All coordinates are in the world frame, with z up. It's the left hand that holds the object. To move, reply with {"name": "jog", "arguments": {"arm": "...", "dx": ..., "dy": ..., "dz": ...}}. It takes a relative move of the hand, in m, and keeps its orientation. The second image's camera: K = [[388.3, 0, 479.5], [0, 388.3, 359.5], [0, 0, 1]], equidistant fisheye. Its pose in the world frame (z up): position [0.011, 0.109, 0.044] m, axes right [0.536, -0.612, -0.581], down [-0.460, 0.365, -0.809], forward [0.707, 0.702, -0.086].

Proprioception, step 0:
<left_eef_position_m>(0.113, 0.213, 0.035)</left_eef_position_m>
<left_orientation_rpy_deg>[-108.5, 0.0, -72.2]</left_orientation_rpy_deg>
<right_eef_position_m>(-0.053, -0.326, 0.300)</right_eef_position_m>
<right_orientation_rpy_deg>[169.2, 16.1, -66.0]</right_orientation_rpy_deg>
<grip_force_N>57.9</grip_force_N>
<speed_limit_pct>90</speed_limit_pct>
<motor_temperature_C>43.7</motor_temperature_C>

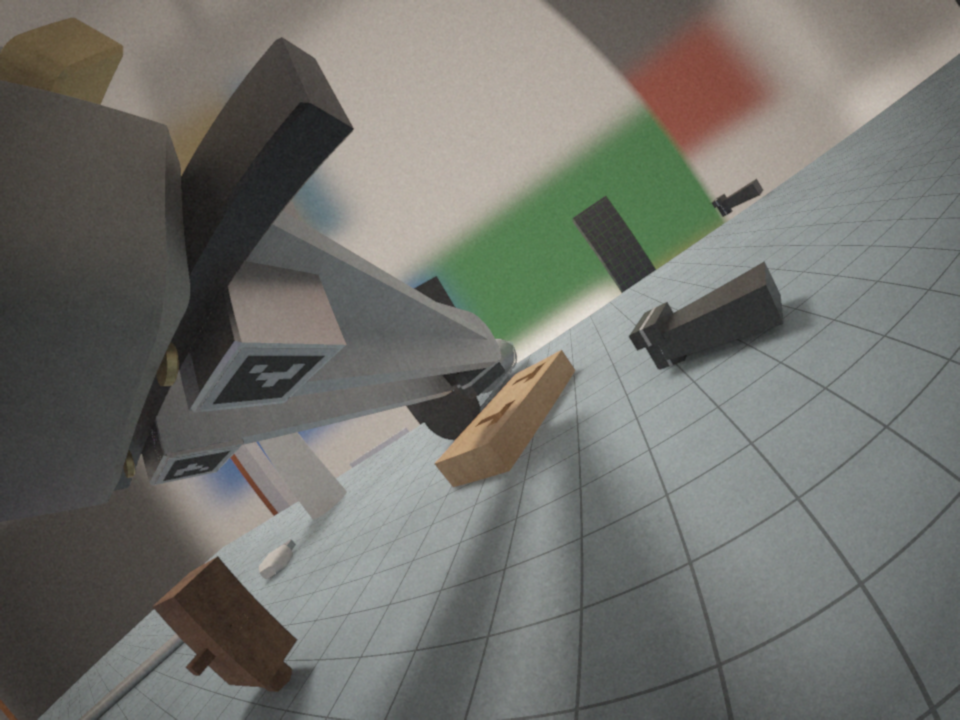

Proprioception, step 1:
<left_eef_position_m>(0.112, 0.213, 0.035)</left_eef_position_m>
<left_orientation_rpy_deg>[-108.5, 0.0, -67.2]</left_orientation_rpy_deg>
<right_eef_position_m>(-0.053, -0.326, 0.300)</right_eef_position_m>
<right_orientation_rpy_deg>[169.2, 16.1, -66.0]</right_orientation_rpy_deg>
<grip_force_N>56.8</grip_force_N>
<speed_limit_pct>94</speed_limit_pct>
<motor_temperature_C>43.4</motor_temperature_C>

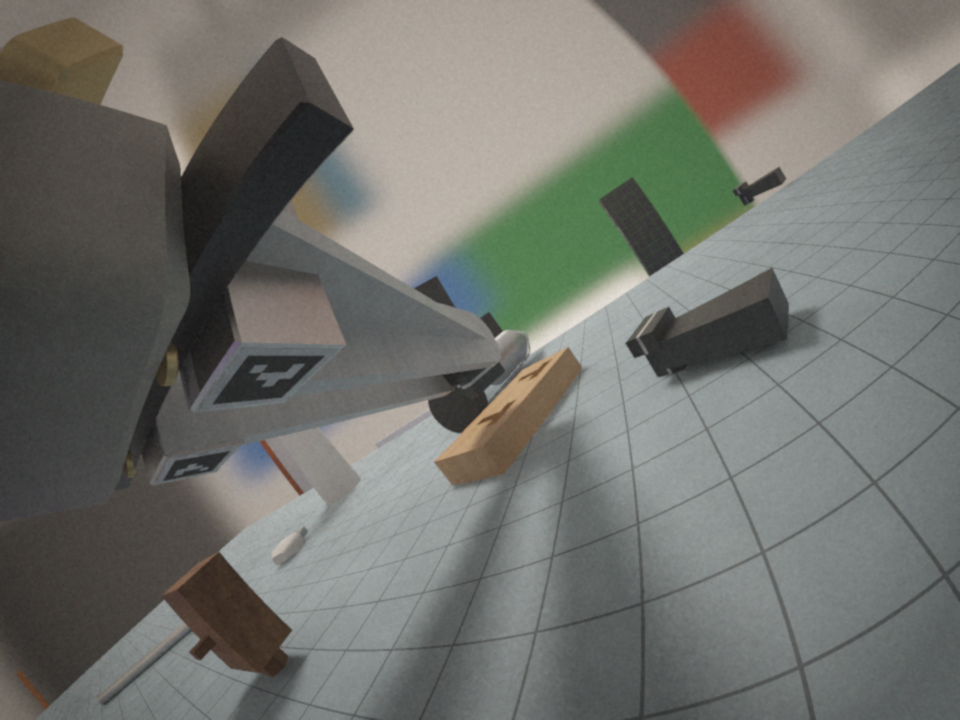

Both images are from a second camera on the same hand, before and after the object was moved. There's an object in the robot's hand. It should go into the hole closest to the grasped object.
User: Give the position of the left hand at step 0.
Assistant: (0.113, 0.213, 0.035)
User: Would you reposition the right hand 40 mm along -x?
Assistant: {"name": "jog", "arguments": {"arm": "right", "dx": -0.040, "dy": 0.000, "dz": 0.000}}
